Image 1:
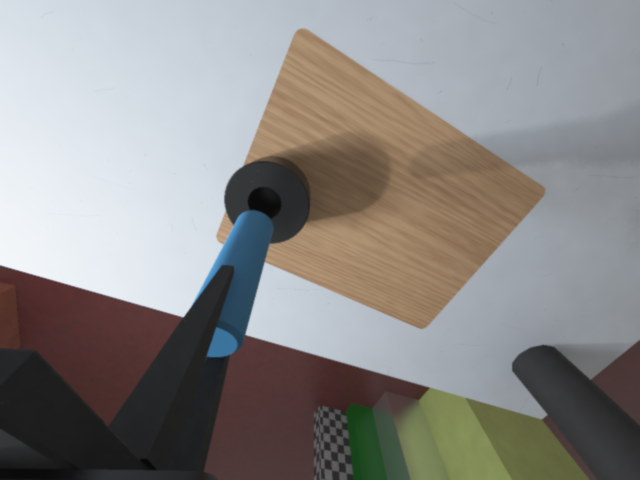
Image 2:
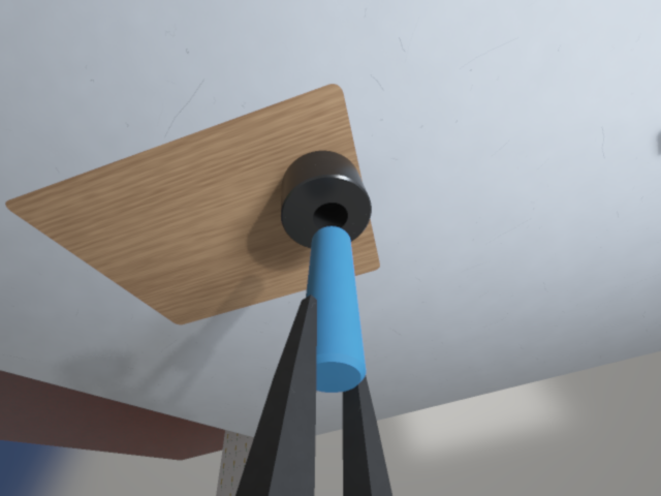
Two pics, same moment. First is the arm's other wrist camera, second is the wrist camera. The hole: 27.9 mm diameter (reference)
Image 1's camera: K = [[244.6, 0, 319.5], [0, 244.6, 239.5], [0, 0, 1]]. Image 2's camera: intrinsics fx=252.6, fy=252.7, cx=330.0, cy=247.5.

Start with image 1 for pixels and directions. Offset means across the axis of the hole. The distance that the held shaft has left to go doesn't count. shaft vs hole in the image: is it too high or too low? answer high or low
low
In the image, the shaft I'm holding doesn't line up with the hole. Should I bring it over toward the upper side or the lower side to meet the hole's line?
upper
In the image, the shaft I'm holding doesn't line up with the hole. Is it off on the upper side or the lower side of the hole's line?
lower
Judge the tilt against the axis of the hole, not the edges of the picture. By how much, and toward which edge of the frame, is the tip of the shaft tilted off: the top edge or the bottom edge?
11° toward the top edge
